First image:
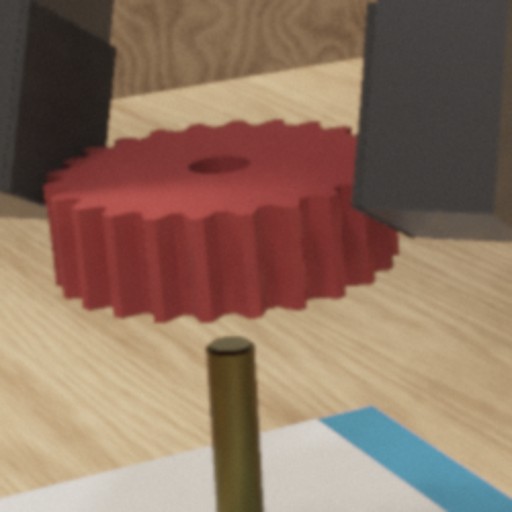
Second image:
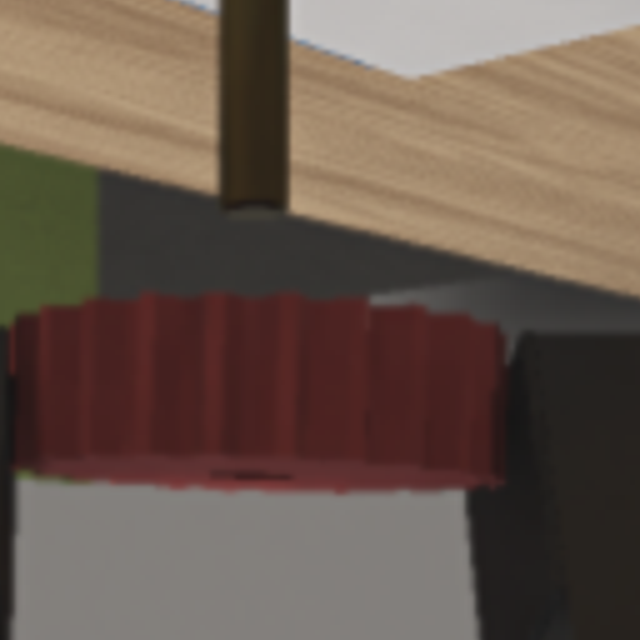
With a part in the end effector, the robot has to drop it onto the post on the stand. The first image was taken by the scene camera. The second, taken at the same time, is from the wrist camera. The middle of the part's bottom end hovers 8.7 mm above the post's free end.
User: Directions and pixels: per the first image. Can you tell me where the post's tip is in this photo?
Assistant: (230, 342)
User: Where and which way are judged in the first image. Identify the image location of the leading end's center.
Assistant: (227, 261)
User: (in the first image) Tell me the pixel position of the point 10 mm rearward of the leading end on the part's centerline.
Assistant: (219, 167)
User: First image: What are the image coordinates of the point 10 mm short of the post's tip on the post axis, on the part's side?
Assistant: (224, 250)
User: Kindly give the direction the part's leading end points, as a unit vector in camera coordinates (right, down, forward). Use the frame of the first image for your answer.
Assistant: [0.08, 0.96, 0.27]
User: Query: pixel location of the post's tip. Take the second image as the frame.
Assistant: (253, 214)
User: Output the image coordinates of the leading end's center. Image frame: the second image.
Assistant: (255, 332)
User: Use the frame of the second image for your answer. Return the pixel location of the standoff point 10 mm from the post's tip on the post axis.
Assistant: (253, 352)
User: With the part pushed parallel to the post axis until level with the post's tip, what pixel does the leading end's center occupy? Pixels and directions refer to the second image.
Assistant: (255, 213)
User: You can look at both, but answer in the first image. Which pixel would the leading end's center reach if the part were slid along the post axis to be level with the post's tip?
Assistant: (232, 341)
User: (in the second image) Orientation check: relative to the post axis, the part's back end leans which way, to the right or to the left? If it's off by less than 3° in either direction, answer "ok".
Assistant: ok
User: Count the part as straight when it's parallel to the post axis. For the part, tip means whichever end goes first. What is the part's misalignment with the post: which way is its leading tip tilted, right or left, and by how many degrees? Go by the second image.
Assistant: Right, 2 degrees
